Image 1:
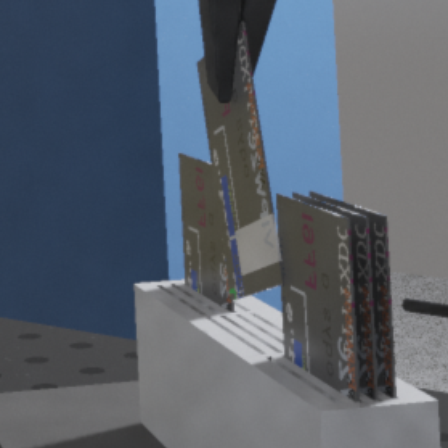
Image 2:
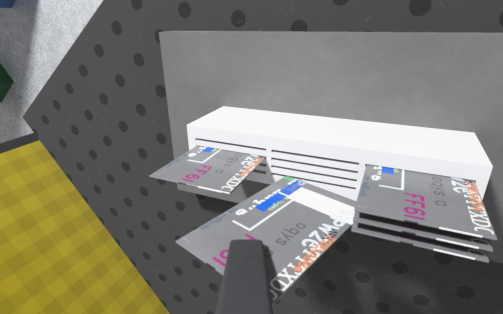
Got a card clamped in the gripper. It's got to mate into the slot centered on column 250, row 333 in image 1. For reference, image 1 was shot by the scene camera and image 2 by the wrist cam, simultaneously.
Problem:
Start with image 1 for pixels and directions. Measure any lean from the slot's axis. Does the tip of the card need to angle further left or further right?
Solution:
Further left
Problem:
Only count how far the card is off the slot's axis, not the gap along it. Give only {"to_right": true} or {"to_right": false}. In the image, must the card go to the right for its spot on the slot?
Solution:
{"to_right": false}
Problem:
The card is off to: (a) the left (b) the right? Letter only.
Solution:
b
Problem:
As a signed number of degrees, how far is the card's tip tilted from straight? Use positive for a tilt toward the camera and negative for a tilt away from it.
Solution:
+16°
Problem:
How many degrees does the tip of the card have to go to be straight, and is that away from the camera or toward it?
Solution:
16°, away from the camera
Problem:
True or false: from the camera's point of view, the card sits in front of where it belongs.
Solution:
True
